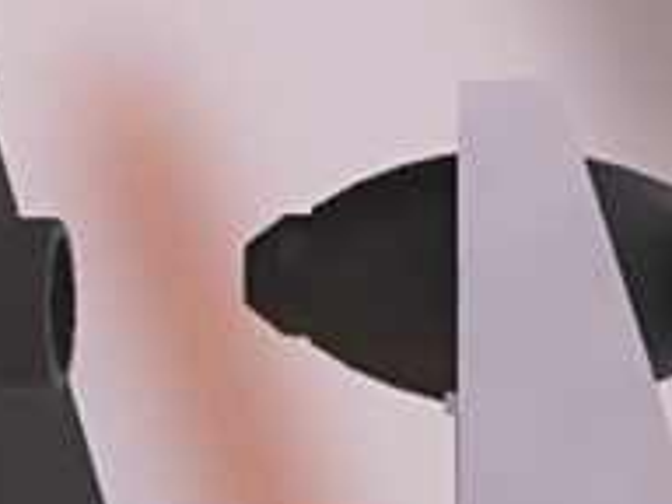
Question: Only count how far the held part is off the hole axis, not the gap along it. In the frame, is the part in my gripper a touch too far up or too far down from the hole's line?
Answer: up

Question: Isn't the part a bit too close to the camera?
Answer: No

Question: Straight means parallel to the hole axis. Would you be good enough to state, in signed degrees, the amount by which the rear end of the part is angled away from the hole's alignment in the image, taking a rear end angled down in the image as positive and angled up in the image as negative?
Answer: +2°
